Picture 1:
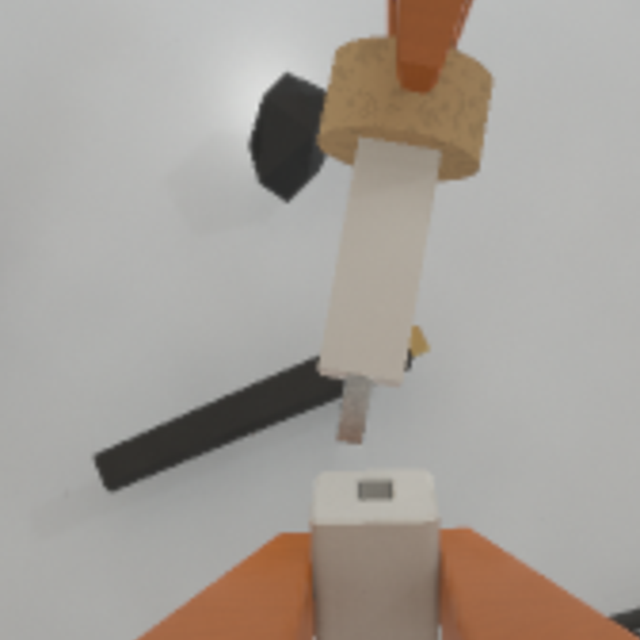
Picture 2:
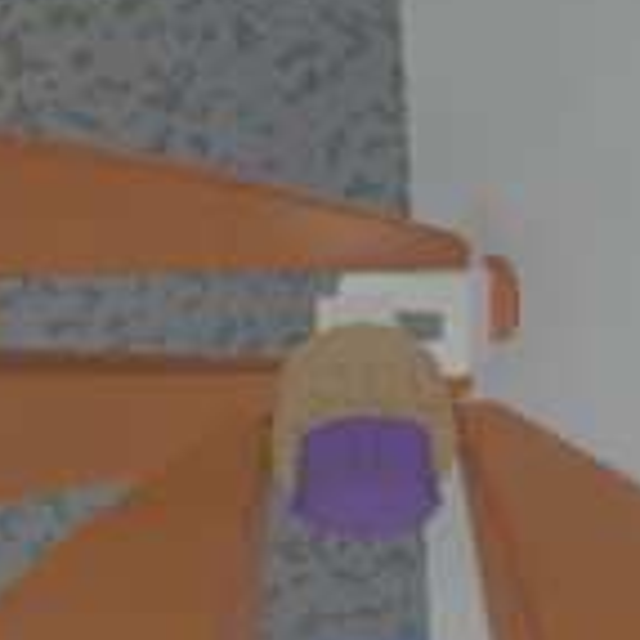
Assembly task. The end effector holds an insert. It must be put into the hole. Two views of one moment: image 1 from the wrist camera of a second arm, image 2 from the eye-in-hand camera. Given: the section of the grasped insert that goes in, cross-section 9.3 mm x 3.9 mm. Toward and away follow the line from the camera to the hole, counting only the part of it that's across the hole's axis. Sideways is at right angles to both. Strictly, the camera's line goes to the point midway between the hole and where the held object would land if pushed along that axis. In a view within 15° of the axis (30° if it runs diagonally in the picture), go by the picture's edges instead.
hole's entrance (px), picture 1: (375, 488)
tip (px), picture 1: (348, 442)
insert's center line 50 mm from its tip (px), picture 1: (406, 107)
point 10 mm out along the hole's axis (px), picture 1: (373, 424)
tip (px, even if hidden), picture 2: (356, 312)
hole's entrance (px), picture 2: (412, 326)
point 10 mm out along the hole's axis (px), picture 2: (398, 333)
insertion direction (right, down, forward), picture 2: [0.27, -0.16, 0.95]
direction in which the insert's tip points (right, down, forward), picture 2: [-0.03, -0.35, 0.94]
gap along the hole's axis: 9.3 mm
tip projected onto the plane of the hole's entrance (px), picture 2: (371, 306)
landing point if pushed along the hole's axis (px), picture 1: (350, 505)
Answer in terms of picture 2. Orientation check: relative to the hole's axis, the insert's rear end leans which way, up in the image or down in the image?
down
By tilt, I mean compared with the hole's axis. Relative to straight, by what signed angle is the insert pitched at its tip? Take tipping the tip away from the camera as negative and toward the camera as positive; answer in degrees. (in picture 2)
-11°
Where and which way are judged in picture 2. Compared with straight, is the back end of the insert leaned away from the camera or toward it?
Toward the camera
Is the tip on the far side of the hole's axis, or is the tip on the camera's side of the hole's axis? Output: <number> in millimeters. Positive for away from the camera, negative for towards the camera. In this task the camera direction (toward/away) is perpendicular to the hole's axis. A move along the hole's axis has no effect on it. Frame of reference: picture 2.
5.5
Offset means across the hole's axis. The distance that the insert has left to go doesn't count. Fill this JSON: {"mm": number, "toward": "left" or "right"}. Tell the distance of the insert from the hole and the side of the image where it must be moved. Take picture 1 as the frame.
{"mm": 3.7, "toward": "right"}
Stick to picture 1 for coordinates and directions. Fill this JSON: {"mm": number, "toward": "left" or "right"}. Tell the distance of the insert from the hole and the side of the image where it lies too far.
{"mm": 3.7, "toward": "left"}
